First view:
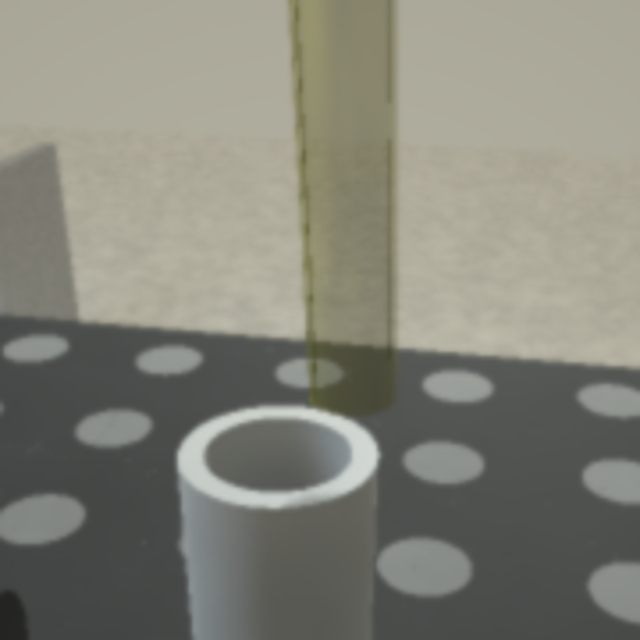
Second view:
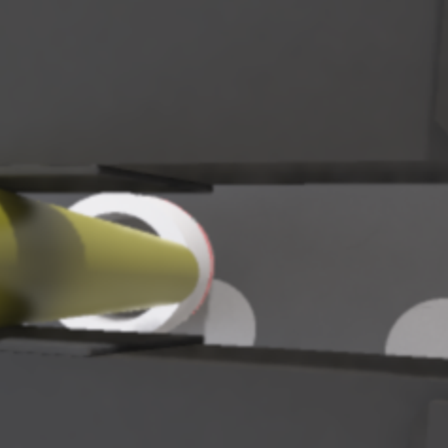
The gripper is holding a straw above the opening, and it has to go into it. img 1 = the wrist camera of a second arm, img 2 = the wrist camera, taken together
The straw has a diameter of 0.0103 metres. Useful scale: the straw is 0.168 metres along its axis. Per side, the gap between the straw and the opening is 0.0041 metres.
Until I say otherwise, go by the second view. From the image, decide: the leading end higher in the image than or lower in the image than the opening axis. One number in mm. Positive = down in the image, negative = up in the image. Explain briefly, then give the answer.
Leading end at (166, 273), opening at (113, 268)
Gap along the axis ≈ 8.8 mm
Pushed straight in, it lands at (169, 273)
Its miss has a component of 5.0 px down in the image
Scale that way ≈ 6.04 px/mm
Offset = 5.0 / 6.04 = 0.8 mm
=> 0.8

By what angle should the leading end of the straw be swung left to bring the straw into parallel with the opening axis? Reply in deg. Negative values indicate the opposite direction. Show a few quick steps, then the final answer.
Leading end at (166, 273)
50 mm back along its center line: (123, 269)
If it were straight, that would be at (141, 275)
The difference has a component of 18.6 px left
At about 8.11 px/mm, that's 18.6 / 8.11 = 2.3 mm
Its tail end leans asin(2.3 / 50) = 3° that way, so its leading end points right
=> 3

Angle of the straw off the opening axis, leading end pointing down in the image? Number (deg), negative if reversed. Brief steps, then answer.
Leading end at (166, 273)
50 mm back along its center line: (123, 269)
If it were straight, that would be at (141, 275)
The difference has a component of 5.5 px up in the image
At about 8.07 px/mm, that's 5.5 / 8.07 = 0.7 mm
Its tail end leans asin(0.7 / 50) = 1° that way, so its leading end points down in the image
=> 1

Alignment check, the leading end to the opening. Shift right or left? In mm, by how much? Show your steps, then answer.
Leading end at (166, 273), opening at (113, 268)
Gap along the axis ≈ 8.8 mm
Pushed straight in, it lands at (169, 273)
Its miss has a component of 56.6 px right
Scale that way ≈ 6.08 px/mm
Offset = 56.6 / 6.08 = 9.3 mm
=> left, 9.3 mm
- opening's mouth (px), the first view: (278, 452)
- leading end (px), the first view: (353, 396)
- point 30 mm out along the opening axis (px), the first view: (272, 214)
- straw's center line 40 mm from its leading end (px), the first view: (342, 27)
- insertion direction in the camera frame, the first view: [0.00, 0.86, 0.51]
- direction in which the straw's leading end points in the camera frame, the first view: [0.04, 0.87, 0.50]
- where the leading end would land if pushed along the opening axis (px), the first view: (352, 460)

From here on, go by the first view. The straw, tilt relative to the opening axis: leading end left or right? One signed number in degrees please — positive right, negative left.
3

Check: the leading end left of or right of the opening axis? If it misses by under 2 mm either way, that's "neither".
right

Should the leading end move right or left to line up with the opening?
left

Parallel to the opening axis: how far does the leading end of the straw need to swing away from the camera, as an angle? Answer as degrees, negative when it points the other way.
1
